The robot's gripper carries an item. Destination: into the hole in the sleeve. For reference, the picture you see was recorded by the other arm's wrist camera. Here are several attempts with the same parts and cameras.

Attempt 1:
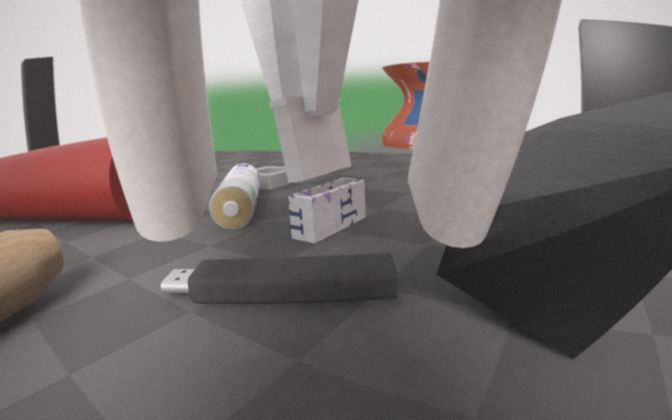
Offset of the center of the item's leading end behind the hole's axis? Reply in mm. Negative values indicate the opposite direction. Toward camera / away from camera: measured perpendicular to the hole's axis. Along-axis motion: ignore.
+1.1
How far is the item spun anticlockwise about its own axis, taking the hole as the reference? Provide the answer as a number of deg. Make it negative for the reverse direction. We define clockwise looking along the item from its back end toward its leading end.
+0.7
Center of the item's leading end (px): (322, 174)
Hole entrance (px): (329, 186)
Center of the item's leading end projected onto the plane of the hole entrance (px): (323, 186)
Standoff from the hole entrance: 3.5 mm

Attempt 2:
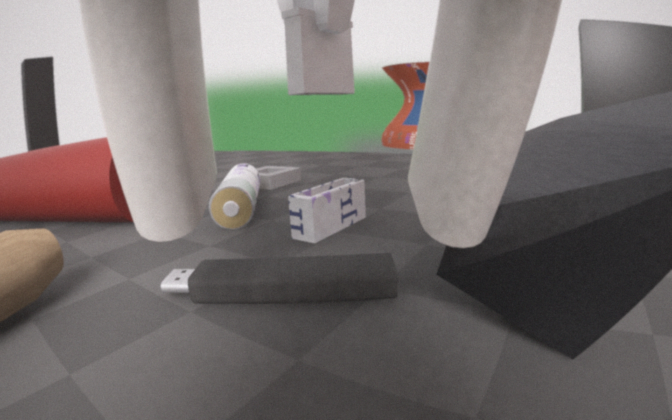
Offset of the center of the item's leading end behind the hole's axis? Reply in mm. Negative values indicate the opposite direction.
0.0
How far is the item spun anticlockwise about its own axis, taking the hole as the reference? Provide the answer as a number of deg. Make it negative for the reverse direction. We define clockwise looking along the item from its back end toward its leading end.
0.0
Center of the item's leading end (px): (323, 94)
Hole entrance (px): (329, 186)
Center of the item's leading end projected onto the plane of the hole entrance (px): (329, 186)
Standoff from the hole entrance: 26.8 mm

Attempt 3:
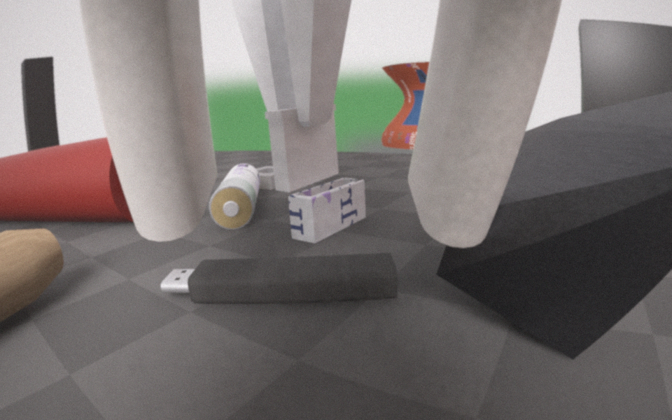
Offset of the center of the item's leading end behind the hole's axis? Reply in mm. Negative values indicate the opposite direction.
+5.4
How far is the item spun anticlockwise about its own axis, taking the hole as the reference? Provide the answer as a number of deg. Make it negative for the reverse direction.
0.0
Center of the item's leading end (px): (309, 182)
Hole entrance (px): (329, 186)
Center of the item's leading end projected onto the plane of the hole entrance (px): (309, 184)
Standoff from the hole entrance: 0.7 mm

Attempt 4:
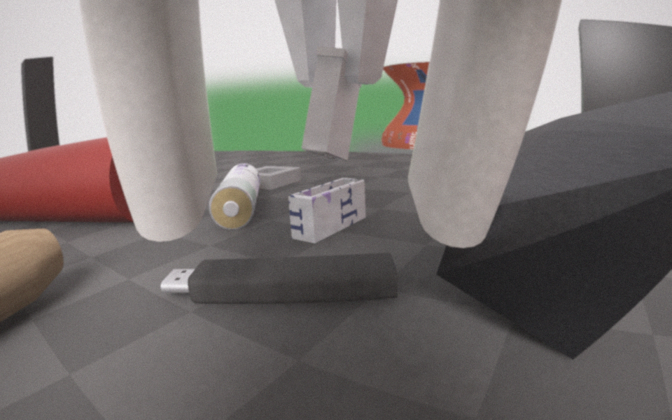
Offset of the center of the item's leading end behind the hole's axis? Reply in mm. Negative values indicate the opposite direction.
-18.1
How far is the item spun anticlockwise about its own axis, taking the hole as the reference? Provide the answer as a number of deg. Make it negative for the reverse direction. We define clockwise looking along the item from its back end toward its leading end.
+21.9
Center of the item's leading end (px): (327, 156)
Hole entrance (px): (329, 186)
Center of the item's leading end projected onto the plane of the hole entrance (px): (329, 201)
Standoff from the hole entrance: 11.3 mm

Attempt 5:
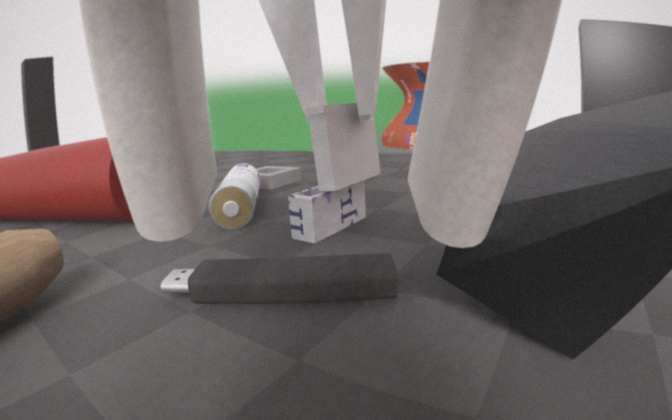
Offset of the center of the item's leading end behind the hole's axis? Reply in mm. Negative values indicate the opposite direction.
+0.1
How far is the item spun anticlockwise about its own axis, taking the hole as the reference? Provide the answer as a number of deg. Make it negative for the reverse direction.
-1.7
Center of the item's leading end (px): (352, 182)
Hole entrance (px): (329, 186)
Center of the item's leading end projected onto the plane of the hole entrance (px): (352, 185)
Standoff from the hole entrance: 0.9 mm

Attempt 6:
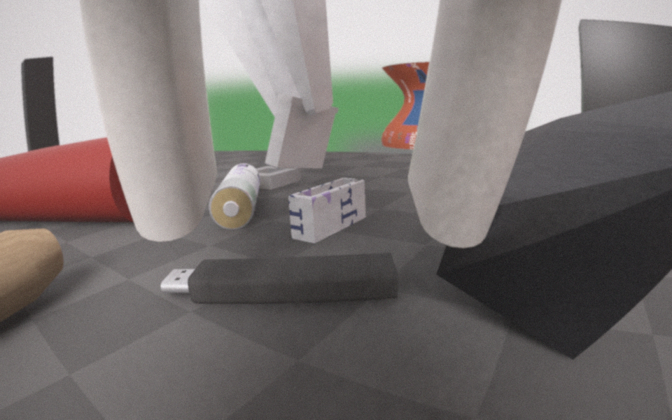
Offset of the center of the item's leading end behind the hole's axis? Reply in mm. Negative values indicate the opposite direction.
+19.6
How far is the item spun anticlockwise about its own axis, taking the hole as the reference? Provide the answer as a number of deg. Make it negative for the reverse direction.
0.0
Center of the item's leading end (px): (294, 166)
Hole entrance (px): (329, 186)
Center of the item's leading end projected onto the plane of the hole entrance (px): (295, 177)
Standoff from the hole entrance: 3.7 mm

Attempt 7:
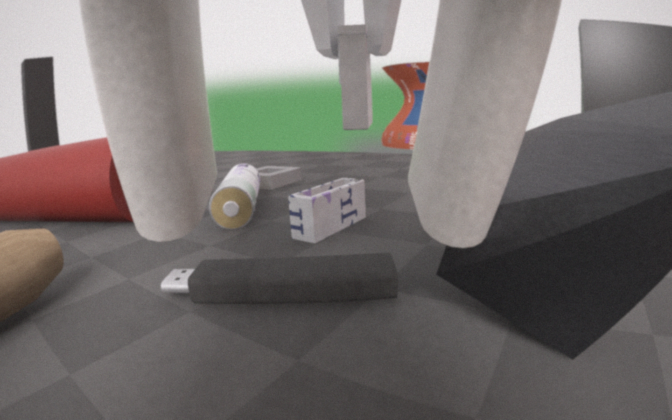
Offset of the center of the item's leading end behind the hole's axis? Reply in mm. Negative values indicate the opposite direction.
-14.6
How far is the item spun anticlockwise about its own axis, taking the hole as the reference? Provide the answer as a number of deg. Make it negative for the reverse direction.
+27.1
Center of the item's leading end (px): (359, 126)
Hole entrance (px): (329, 186)
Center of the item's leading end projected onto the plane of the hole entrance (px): (362, 196)
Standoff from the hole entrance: 17.9 mm

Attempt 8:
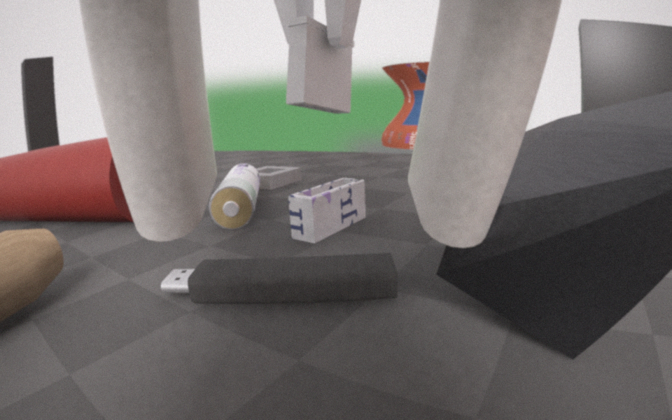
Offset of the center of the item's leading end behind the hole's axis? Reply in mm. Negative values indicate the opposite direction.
-2.9
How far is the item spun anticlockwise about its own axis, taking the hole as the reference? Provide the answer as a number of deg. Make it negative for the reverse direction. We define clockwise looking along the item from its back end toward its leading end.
+4.2
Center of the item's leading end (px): (320, 109)
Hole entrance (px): (329, 186)
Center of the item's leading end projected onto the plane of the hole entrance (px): (325, 189)
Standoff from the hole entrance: 22.7 mm
